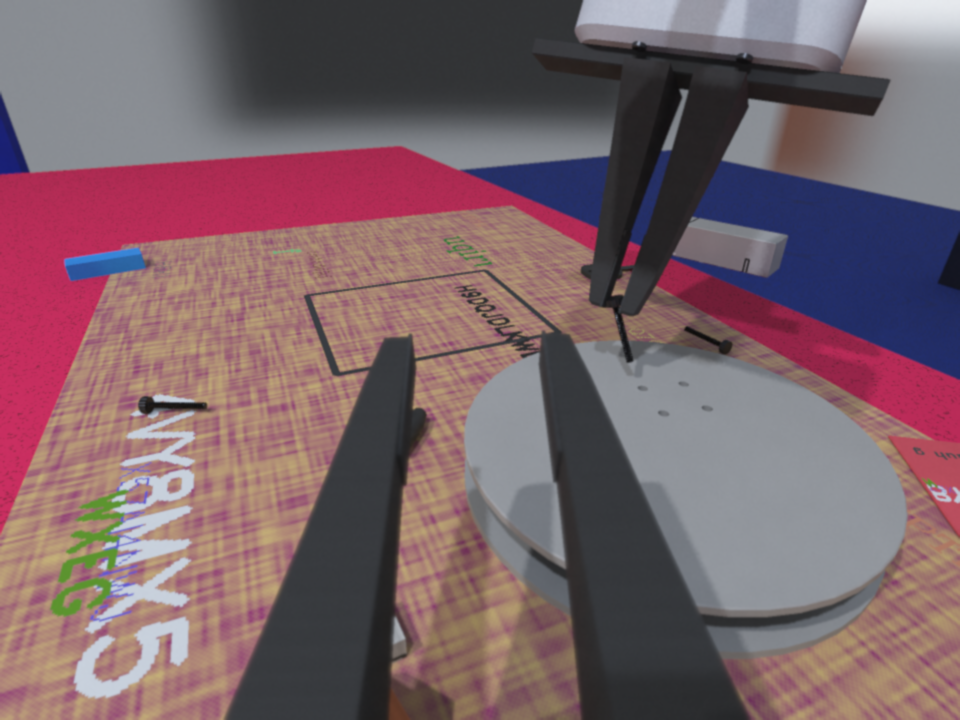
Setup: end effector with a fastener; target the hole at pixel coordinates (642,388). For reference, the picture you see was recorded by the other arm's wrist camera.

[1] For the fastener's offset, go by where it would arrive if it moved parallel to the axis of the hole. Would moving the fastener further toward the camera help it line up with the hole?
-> Yes
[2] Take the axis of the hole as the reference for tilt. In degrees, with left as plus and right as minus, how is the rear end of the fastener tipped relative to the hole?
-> +21°
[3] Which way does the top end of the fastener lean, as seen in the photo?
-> Left
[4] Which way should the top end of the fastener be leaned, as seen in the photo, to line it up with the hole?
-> Right
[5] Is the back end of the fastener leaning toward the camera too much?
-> No
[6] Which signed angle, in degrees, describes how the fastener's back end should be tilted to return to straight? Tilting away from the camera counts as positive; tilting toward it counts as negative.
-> -6°
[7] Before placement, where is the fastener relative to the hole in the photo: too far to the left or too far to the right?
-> It's too far to the left.
